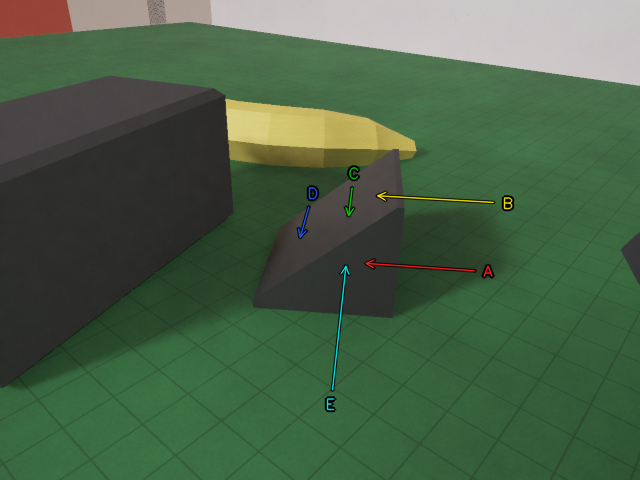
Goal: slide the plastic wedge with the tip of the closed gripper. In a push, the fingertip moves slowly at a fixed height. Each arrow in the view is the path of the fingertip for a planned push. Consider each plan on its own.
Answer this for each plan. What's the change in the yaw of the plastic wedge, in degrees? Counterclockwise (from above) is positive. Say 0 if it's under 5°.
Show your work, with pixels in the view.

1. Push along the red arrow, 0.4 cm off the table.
Center of mass: [348, 239]
Path: [475, 270] to [366, 263]
The line of the push goes through the center of mass.
That leaves almost no lever to turn it.
Answer: 0

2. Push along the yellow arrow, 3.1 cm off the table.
Center of mass: [348, 239]
Path: [493, 202] to [377, 195]
The line of the push goes through the center of mass.
That leaves almost no lever to turn it.
Answer: 0
